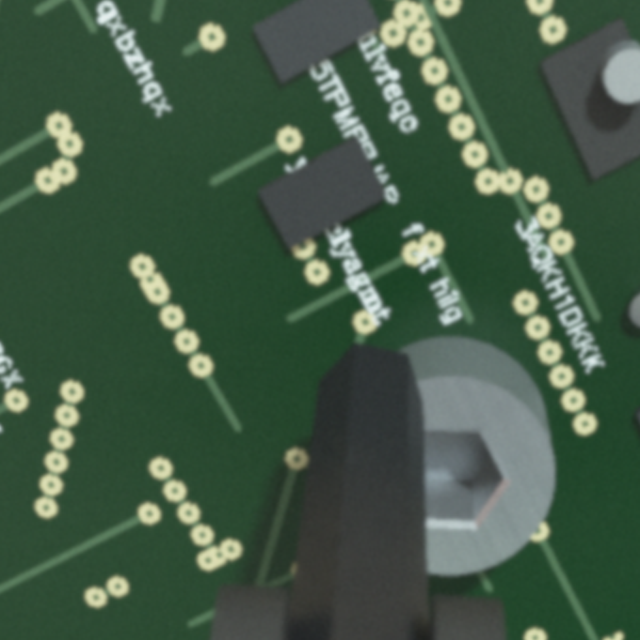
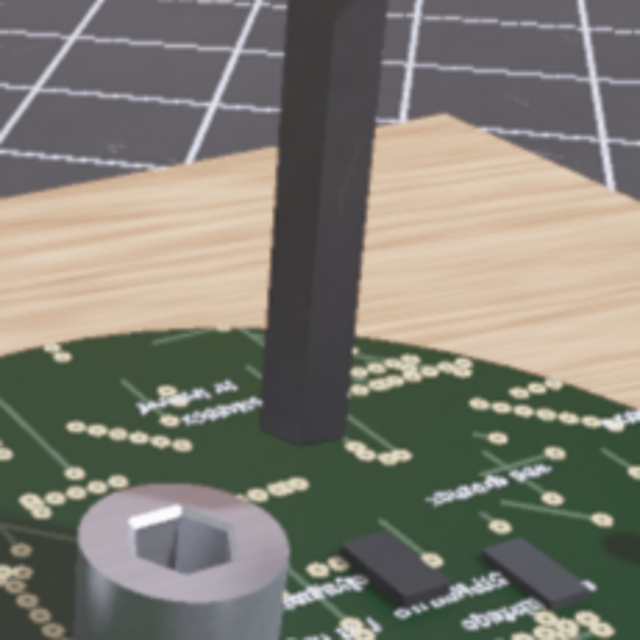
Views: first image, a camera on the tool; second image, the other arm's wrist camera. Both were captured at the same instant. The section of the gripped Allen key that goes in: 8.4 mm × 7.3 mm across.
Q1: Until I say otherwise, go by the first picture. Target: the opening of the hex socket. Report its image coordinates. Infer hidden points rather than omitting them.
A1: [449, 478]

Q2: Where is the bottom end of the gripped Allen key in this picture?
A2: [371, 389]

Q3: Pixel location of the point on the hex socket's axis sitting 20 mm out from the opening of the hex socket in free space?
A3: [452, 576]

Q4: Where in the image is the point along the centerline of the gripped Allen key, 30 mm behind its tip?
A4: [362, 558]

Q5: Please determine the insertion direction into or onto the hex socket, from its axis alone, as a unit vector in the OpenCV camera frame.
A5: [0.02, -0.49, 0.87]

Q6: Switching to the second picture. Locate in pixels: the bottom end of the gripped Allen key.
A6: [302, 425]

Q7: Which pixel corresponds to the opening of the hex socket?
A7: [182, 539]

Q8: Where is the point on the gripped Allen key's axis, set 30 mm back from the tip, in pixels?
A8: [330, 96]

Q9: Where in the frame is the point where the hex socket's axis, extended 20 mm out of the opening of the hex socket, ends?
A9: [200, 333]

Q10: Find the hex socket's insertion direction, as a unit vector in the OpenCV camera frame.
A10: [0.01, 0.88, 0.48]

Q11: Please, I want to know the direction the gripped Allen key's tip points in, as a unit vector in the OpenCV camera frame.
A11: [0.05, 0.87, 0.48]

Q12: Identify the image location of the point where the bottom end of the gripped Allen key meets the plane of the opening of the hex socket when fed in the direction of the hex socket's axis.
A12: [293, 501]

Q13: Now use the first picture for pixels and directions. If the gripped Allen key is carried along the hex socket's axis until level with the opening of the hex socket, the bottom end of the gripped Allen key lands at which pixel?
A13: [374, 358]

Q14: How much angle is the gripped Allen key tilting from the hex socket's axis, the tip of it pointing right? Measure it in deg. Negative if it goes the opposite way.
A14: -1

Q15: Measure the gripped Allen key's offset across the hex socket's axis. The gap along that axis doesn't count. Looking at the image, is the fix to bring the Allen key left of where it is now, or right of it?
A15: The fix is to bring it right.

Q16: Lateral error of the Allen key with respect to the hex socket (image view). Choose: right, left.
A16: Left

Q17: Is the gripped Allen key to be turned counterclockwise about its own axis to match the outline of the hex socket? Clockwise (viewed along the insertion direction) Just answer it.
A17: Yes

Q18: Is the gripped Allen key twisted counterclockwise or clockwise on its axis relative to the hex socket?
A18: Clockwise

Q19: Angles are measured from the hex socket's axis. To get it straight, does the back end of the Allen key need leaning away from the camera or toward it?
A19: Toward the camera

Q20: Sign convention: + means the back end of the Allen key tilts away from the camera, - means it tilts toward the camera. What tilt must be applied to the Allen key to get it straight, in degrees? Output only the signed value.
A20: -2

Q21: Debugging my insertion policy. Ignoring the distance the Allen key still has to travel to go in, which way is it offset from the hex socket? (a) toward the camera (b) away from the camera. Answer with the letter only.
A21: a

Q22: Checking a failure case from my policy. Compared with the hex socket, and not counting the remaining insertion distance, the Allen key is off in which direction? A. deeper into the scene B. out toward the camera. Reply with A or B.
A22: B

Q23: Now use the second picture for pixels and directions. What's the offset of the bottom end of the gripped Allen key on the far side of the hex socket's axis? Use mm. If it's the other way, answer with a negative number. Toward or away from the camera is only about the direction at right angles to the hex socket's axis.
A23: 8.1
